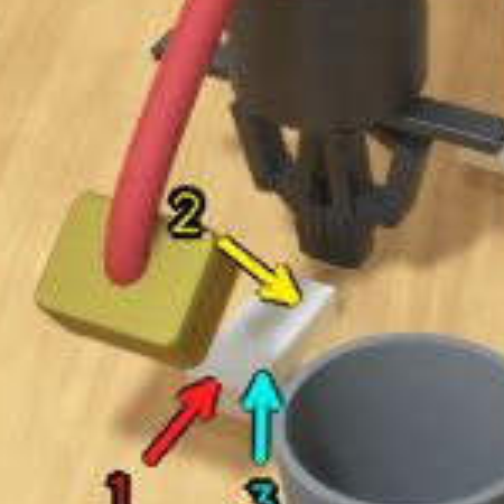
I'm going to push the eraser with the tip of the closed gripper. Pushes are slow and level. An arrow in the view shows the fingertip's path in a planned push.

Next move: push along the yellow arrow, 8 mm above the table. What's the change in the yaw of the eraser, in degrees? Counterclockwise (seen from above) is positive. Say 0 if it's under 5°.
-35
